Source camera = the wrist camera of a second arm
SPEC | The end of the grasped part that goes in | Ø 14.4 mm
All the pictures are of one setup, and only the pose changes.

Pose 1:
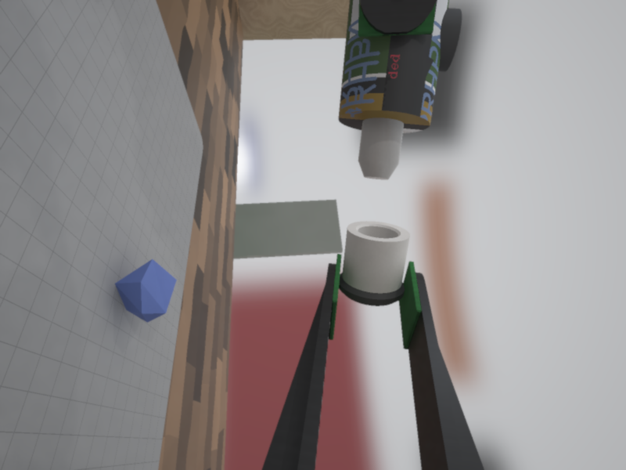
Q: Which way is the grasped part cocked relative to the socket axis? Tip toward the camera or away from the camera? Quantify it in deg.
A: Toward, 14°
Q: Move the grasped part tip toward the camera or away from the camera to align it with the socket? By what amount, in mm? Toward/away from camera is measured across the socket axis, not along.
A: Away, 1.1 mm
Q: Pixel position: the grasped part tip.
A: (376, 178)
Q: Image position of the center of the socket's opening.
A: (378, 230)
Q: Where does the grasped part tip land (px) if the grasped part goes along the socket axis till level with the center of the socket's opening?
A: (369, 230)
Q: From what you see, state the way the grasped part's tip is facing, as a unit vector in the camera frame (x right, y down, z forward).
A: [-0.10, 0.99, 0.10]
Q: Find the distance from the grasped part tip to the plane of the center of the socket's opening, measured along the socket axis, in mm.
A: 19.8 mm

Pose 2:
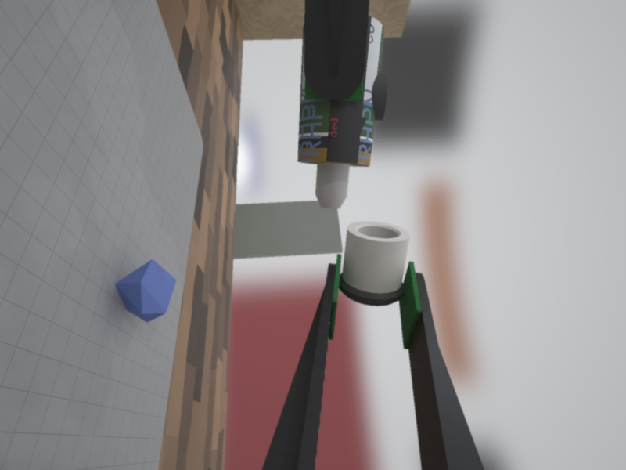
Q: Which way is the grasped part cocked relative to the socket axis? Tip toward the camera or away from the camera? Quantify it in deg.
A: Toward, 10°
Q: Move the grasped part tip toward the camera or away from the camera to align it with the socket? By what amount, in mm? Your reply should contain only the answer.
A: Toward, 22.8 mm
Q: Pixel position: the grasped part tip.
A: (330, 207)
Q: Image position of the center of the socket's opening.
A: (378, 230)
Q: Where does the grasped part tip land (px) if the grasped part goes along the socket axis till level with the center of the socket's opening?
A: (330, 209)
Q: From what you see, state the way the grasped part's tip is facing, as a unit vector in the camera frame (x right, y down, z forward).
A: [-0.07, 0.98, 0.16]
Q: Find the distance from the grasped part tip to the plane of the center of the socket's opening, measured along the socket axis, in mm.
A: 0.9 mm

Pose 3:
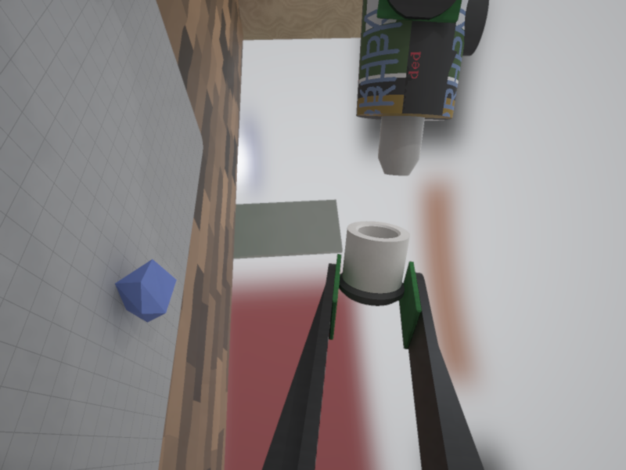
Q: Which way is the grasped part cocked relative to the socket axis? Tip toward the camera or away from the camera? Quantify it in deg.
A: Toward, 4°
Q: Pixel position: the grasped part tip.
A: (396, 174)
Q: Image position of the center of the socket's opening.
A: (378, 230)
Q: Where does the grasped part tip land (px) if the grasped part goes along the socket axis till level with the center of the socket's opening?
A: (388, 231)
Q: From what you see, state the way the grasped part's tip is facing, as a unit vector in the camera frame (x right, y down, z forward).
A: [-0.04, 0.96, 0.27]
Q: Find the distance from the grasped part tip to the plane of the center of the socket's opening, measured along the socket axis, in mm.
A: 21.6 mm

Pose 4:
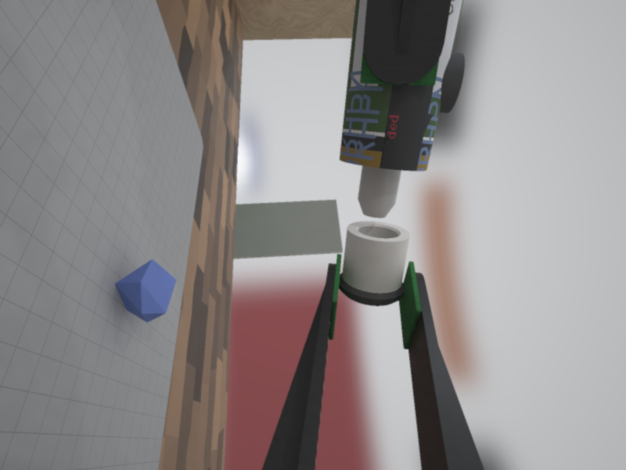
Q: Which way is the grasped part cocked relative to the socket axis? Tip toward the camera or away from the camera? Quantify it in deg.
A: Toward, 2°
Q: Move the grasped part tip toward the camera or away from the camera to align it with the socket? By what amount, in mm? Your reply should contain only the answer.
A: Toward, 3.3 mm
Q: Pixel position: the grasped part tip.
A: (374, 214)
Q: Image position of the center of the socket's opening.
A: (378, 230)
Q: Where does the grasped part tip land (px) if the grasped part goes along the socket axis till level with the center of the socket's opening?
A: (372, 227)
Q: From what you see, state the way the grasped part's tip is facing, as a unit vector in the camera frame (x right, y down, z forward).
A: [-0.10, 0.95, 0.31]
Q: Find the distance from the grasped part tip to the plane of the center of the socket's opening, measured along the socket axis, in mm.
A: 5.0 mm

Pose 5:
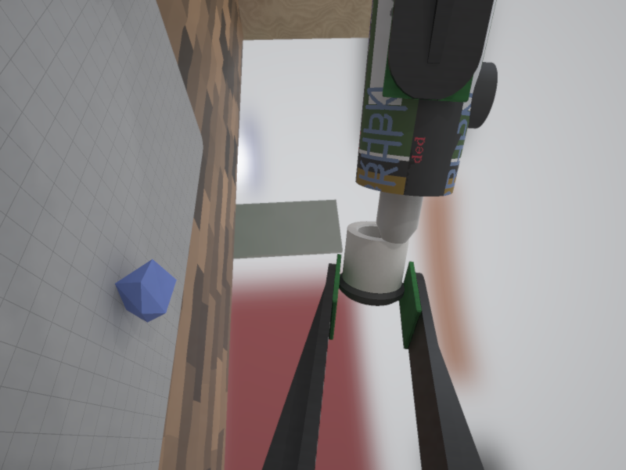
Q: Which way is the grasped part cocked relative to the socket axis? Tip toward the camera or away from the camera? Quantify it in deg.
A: 0°
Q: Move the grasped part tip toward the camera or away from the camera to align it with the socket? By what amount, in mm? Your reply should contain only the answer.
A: Away, 7.8 mm
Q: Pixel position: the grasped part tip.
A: (394, 239)
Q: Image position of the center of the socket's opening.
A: (378, 230)
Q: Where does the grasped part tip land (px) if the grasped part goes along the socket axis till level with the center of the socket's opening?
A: (394, 239)
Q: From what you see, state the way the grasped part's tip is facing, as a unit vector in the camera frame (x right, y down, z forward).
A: [-0.07, 0.94, 0.34]
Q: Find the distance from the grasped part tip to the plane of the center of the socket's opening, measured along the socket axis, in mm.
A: 0.2 mm

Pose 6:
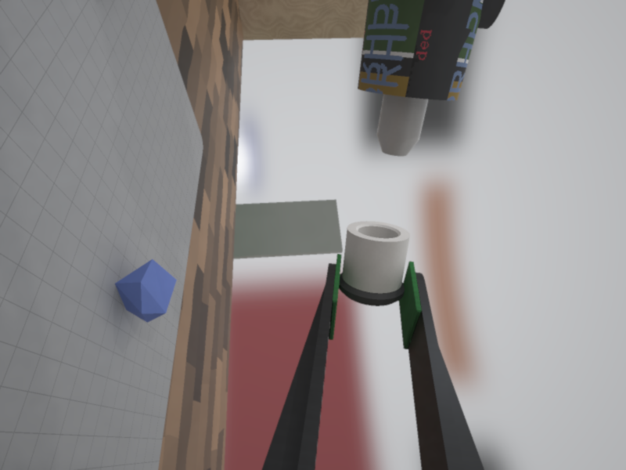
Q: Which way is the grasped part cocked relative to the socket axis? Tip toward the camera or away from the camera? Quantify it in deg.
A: Away, 7°
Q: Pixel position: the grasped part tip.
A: (394, 152)
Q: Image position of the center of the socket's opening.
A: (378, 230)
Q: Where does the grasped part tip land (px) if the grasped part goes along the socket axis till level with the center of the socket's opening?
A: (383, 230)
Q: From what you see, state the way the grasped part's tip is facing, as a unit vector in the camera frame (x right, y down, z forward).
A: [-0.09, 0.88, 0.46]
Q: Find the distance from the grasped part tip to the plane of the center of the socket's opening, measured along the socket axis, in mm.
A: 29.0 mm

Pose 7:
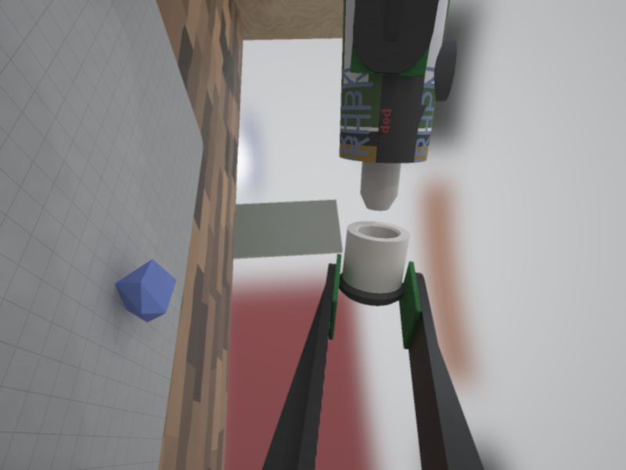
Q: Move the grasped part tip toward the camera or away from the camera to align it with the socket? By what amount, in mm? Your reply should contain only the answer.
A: Toward, 5.9 mm
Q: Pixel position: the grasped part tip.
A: (377, 207)
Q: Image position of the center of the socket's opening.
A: (378, 230)
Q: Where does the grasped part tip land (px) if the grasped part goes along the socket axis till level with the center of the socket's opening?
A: (375, 225)
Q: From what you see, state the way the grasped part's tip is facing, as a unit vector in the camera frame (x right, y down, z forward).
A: [-0.02, 0.94, 0.34]
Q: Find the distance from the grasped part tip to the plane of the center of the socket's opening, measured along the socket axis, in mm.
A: 7.3 mm
